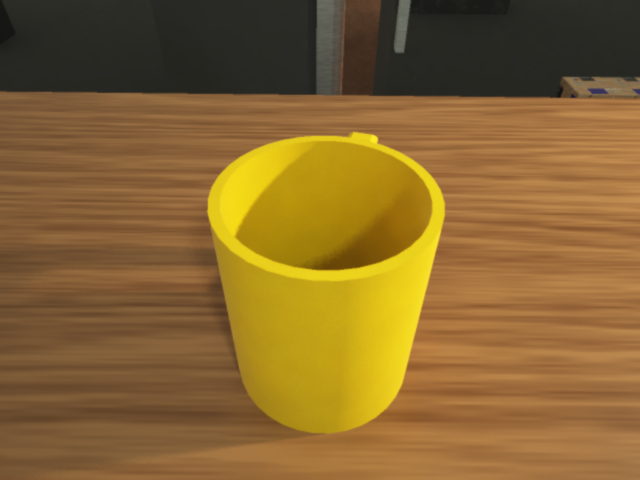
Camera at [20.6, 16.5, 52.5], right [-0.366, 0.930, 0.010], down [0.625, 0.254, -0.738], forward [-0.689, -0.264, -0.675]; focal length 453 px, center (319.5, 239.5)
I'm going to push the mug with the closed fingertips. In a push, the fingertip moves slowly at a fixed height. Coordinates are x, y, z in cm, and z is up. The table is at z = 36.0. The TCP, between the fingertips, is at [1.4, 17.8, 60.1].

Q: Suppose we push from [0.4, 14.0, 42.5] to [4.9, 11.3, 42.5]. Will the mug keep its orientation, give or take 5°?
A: No

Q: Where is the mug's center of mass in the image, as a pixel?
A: [328, 284]
